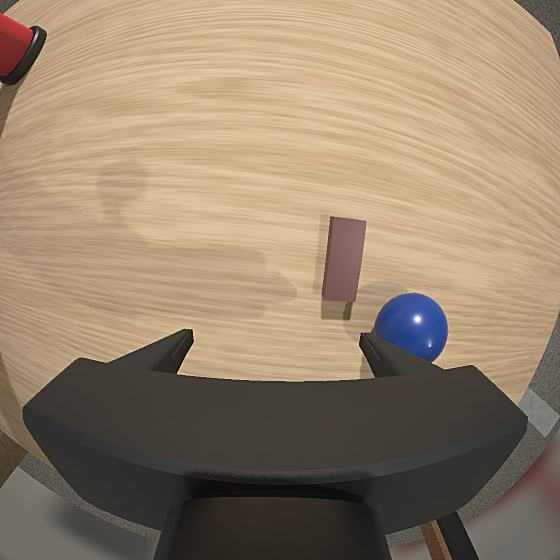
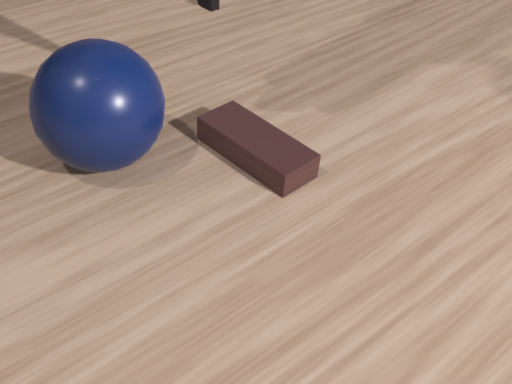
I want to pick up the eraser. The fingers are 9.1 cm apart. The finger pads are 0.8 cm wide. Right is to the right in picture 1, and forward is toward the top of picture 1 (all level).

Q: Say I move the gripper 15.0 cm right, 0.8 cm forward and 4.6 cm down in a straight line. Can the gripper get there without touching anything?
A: No.
